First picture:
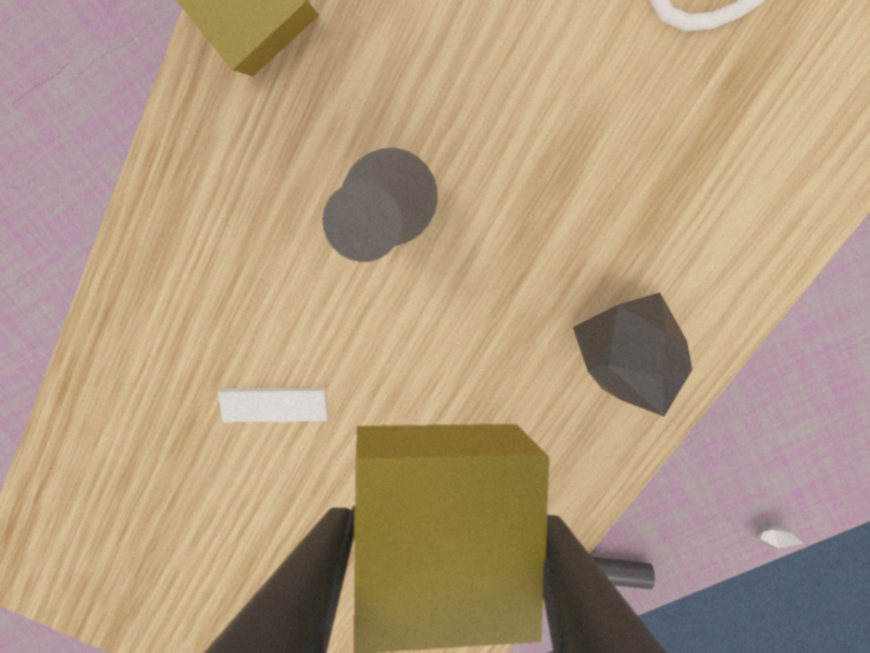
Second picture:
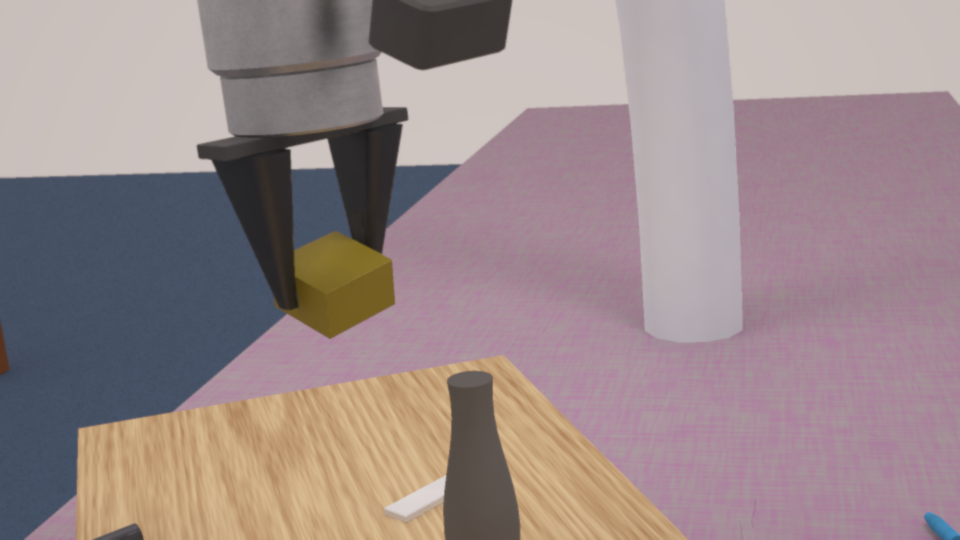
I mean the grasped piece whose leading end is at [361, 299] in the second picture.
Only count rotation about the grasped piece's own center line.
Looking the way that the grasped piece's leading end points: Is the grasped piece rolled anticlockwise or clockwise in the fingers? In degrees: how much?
Clockwise, 9.0°

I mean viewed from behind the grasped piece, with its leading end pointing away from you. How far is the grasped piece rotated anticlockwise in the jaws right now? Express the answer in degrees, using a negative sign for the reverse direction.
-9.0

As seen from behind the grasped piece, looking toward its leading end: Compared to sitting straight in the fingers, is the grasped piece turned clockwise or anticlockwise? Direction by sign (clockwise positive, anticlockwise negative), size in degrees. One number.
9.0

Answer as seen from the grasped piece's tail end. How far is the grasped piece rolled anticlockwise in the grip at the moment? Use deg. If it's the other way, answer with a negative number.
-9.0
